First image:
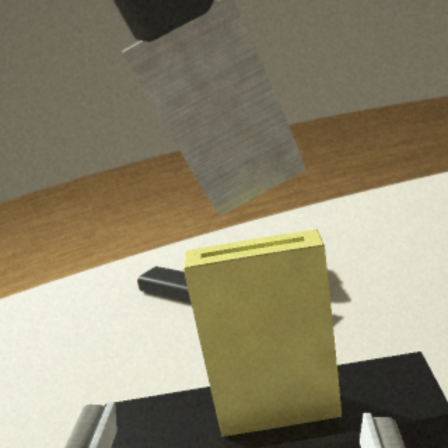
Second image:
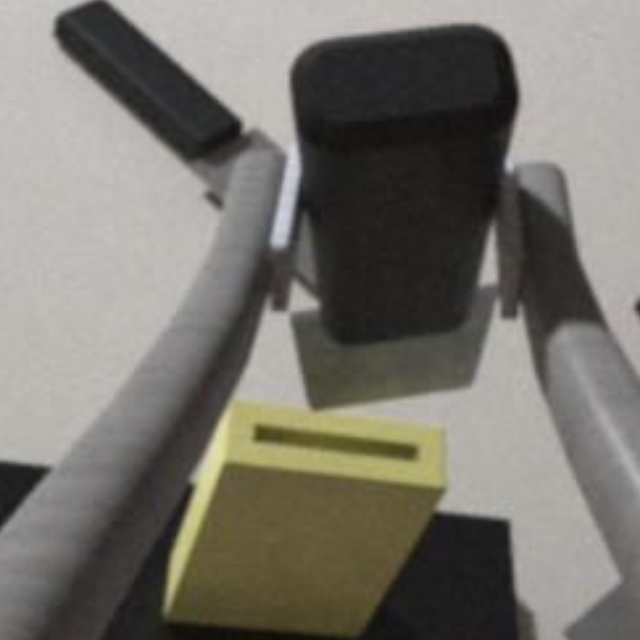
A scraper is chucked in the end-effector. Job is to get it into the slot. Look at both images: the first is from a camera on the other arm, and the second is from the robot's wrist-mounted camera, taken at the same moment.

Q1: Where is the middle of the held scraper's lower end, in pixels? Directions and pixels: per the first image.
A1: [262, 192]

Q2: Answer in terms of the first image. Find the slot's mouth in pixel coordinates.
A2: [252, 247]

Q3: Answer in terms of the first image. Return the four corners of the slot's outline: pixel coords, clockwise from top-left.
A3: [200, 253], [303, 236], [305, 241], [200, 258]

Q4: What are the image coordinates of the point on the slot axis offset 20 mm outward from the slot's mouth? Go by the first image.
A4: [241, 181]

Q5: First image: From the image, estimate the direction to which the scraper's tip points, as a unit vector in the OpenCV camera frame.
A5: [0.33, 0.51, 0.80]

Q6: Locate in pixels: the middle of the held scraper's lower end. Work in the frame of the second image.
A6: [391, 398]

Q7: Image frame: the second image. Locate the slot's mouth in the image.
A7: [338, 443]

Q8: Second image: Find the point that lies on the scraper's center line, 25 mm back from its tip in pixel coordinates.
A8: [392, 361]

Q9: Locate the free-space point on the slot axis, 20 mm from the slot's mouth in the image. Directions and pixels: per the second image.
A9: [368, 380]

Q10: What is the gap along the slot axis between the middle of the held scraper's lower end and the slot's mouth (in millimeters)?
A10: 15.8

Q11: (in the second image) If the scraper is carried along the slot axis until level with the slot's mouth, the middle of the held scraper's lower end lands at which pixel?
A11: [366, 446]

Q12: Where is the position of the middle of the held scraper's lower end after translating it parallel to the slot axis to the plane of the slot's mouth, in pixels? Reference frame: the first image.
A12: [270, 244]

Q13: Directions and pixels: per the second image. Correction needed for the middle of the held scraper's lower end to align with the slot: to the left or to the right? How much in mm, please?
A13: 4.8 mm left

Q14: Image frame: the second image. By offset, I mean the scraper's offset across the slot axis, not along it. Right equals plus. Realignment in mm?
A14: -4.8 mm

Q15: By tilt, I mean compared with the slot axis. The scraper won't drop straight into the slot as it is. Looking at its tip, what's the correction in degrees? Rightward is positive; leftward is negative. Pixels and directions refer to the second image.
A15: -6°

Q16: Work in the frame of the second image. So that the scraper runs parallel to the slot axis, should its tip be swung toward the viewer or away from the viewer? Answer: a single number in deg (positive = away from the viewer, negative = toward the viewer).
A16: -25

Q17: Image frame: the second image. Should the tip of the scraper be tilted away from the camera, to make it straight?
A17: No

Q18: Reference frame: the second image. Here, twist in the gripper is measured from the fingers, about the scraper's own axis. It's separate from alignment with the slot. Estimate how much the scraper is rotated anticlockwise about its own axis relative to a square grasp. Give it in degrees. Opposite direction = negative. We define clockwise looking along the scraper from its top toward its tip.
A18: +11

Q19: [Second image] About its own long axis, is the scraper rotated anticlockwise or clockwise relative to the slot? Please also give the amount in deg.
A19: 11° anticlockwise

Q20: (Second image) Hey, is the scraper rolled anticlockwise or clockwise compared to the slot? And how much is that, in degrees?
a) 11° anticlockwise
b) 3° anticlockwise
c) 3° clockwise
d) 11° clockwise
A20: a

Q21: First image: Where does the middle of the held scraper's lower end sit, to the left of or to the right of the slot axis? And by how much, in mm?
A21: 5.2 mm right

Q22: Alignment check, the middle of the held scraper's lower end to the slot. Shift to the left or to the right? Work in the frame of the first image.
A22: Left

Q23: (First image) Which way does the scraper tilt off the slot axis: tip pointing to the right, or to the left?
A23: Right
